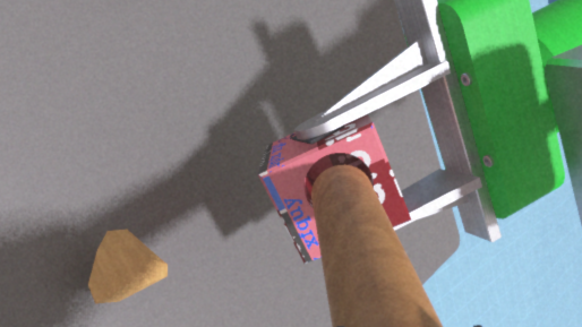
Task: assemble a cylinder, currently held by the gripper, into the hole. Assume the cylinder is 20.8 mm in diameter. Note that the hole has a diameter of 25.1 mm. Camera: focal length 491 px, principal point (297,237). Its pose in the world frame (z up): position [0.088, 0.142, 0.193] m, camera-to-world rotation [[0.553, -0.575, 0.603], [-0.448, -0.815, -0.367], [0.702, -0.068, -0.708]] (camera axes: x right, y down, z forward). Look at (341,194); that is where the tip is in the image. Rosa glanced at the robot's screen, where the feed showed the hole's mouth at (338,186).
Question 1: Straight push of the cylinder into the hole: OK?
Yes. It's lined up and straight, so slide it straight in.
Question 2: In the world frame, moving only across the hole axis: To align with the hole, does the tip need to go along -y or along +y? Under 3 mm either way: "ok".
ok
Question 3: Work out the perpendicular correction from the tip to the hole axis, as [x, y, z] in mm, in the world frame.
[-0.4, -0.7, -0.5]
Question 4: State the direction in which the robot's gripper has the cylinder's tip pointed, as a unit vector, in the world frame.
[0.77, 0.03, -0.63]
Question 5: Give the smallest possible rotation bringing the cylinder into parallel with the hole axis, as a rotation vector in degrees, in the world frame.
[-1, -2, -2]
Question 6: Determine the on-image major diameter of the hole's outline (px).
70 px
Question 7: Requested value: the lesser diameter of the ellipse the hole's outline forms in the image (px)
65 px
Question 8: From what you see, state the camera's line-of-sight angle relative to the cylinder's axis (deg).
22°
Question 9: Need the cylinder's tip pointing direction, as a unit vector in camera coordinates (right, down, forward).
[-0.03, -0.43, 0.90]
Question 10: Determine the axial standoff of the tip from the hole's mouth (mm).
10.7 mm
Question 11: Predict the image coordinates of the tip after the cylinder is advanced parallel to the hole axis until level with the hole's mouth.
(339,184)
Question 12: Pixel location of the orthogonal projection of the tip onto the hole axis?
(341,196)
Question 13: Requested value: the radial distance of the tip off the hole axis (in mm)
0.9 mm
